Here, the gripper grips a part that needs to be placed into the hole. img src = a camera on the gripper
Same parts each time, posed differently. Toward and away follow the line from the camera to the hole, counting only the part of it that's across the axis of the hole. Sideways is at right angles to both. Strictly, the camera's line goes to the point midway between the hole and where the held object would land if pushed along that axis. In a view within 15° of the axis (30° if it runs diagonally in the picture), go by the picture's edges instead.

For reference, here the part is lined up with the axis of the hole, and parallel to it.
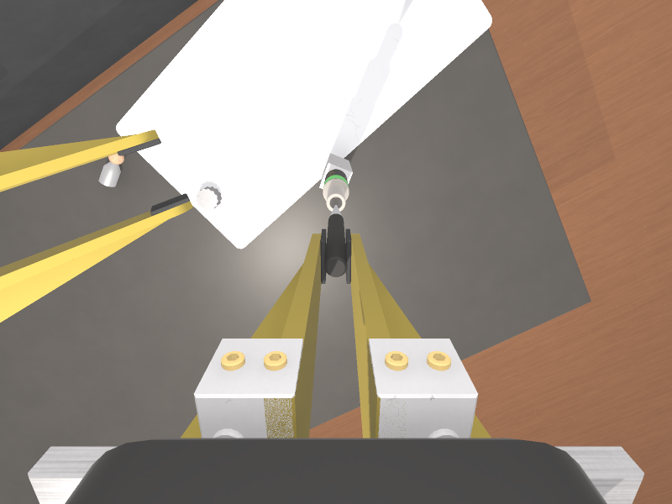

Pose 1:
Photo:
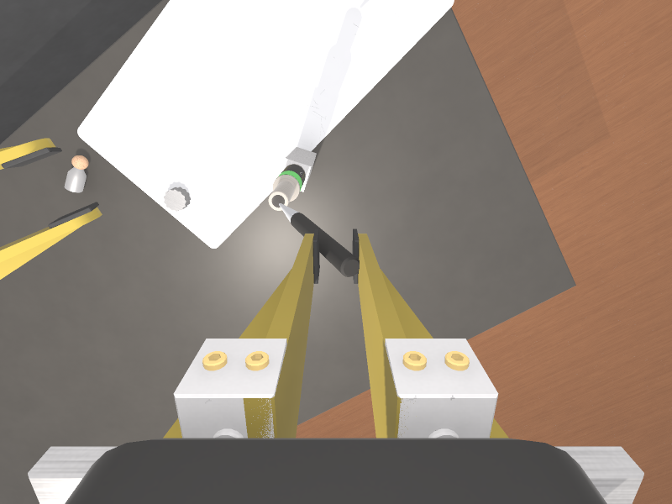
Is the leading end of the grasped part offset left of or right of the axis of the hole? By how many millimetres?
2 mm right
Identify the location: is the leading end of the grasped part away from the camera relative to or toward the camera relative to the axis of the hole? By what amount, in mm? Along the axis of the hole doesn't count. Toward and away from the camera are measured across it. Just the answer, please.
1 mm toward
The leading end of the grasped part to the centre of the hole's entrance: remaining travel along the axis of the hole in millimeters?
Can't tell exactly at this size: about 0 to 26 mm. A closer look would settle it.

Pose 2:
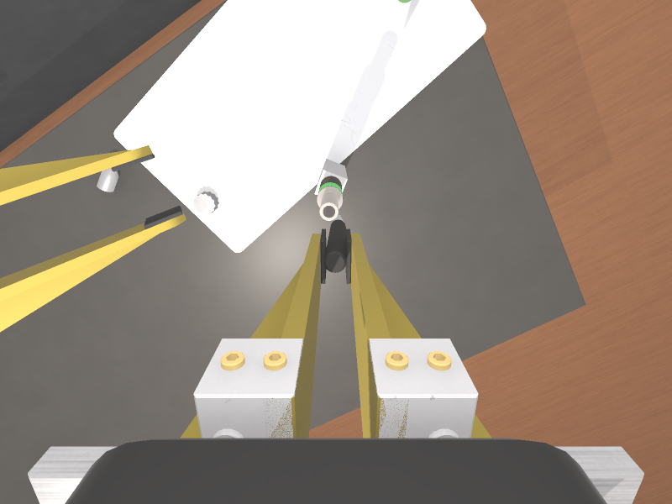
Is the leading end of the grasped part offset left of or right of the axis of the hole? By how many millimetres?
8 mm right
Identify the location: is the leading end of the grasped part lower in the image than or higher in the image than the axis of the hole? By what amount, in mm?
0 mm
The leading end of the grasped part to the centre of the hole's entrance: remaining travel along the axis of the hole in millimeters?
Can't tell exactly from nearly end-on: about 1 to 30 mm. A look from the side would help.
